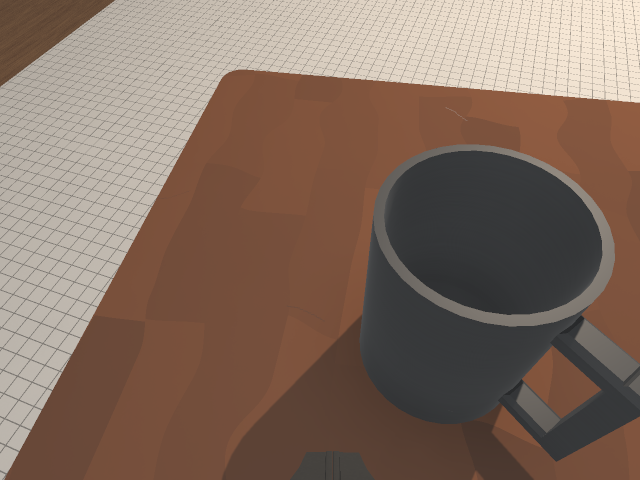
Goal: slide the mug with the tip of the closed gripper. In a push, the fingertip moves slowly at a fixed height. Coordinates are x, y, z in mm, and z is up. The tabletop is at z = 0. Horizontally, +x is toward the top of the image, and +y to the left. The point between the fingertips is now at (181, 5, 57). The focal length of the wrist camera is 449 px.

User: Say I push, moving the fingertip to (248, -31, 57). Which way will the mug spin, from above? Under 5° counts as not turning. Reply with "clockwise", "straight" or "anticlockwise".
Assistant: clockwise

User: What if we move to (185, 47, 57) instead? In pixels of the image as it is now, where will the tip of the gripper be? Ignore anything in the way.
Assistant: (192, 457)
